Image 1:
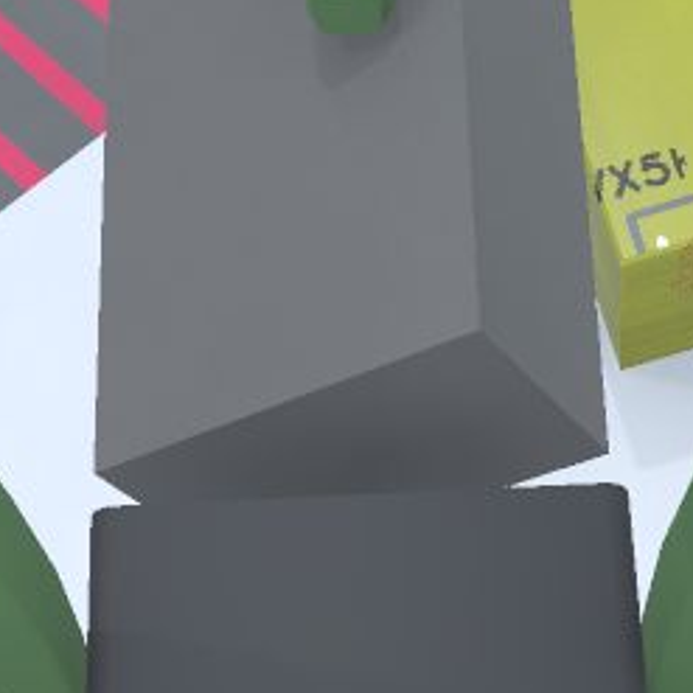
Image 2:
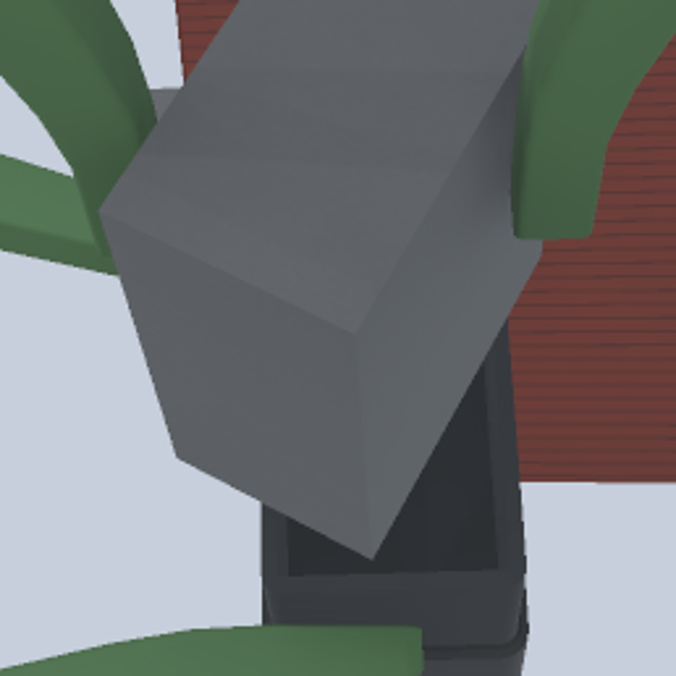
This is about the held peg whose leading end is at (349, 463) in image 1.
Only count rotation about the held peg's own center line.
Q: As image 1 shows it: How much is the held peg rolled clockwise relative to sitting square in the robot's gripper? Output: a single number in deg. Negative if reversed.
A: -30
